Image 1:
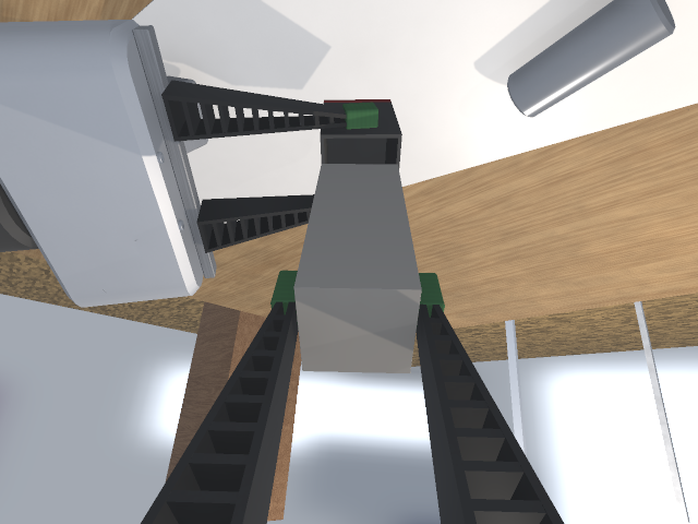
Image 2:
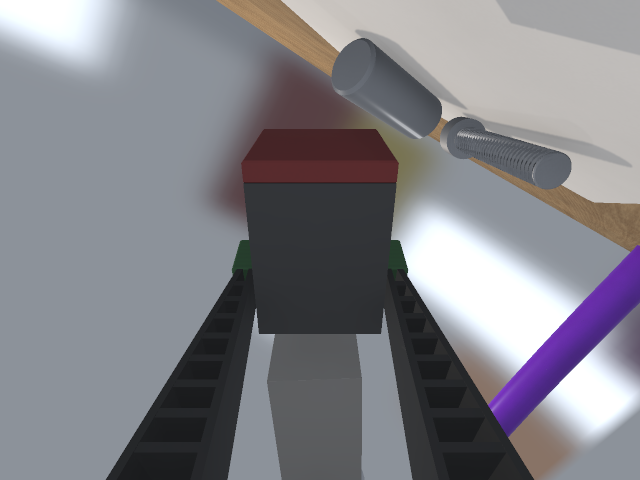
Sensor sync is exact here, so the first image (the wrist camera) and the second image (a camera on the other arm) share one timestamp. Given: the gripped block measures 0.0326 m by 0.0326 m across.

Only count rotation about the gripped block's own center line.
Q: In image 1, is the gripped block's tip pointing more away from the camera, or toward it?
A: Away
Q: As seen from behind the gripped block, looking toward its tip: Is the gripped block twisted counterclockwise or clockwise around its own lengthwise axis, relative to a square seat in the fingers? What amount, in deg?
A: 0°
